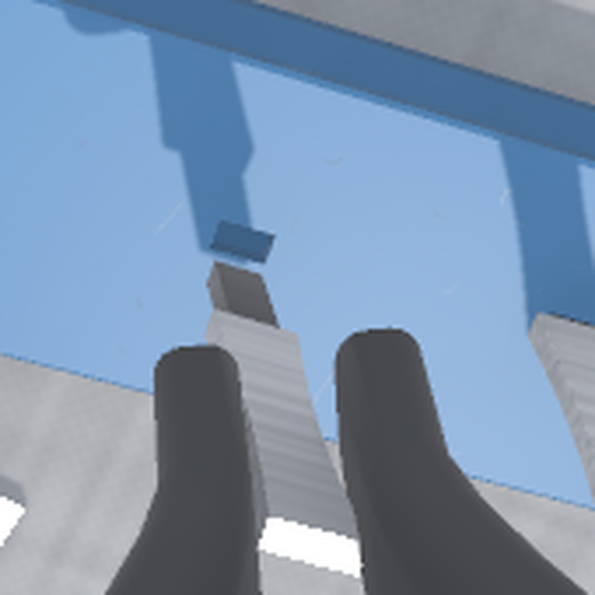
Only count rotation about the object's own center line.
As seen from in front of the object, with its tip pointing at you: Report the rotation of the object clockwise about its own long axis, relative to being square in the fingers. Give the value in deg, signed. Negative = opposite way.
-24
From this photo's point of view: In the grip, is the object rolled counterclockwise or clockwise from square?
clockwise
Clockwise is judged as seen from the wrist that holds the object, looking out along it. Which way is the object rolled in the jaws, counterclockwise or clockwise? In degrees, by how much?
clockwise, 24°
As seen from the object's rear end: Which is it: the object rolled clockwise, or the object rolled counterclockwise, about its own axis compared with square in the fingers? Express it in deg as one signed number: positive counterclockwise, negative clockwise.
-24
